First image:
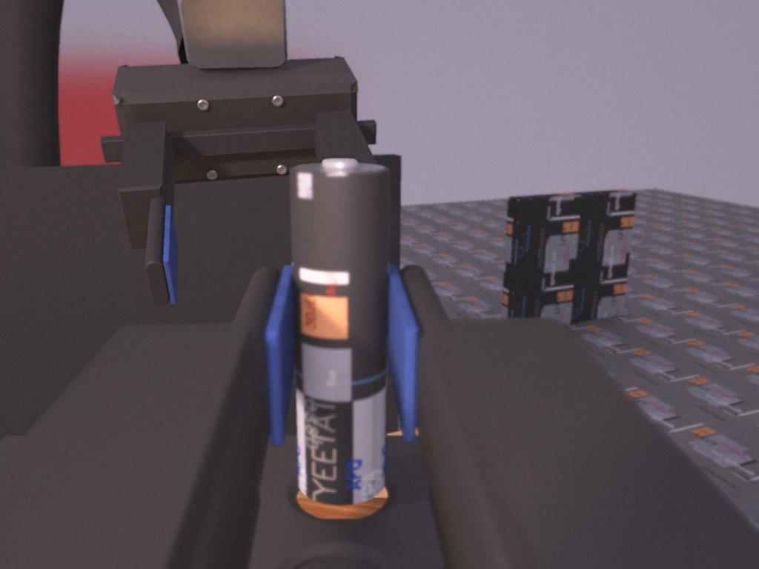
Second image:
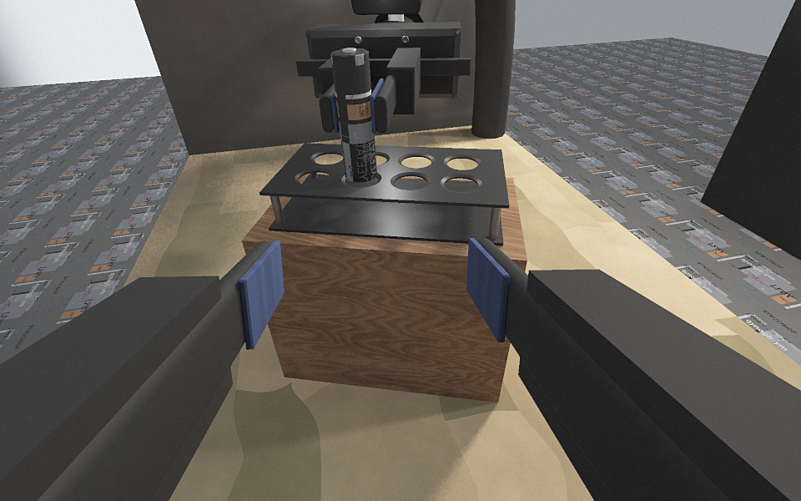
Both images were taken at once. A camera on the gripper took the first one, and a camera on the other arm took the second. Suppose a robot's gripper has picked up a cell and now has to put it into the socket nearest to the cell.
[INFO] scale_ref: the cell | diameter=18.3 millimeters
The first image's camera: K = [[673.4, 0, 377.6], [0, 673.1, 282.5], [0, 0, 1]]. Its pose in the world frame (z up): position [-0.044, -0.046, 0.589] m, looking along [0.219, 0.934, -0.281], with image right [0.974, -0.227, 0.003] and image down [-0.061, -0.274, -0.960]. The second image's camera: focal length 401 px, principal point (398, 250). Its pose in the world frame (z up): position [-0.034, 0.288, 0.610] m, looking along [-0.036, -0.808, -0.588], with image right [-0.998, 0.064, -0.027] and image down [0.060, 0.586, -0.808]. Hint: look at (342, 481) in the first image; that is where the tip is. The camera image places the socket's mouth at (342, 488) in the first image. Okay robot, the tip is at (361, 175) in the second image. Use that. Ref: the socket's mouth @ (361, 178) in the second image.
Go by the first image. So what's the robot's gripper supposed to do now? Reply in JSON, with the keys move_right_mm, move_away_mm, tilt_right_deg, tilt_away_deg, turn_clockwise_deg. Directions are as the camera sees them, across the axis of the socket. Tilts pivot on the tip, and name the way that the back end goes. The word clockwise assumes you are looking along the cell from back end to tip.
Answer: {"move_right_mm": 0.0, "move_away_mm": 0.0, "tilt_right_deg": 0, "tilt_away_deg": -1, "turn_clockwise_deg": 0}
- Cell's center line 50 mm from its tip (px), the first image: (340, 247)
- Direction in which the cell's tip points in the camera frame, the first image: [-0.01, 0.96, 0.27]
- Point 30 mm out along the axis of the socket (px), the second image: (357, 127)
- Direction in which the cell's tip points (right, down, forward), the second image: [0.03, 0.80, 0.59]
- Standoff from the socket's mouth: 1.8 mm
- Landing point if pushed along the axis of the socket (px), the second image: (361, 178)
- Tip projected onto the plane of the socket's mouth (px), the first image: (342, 488)
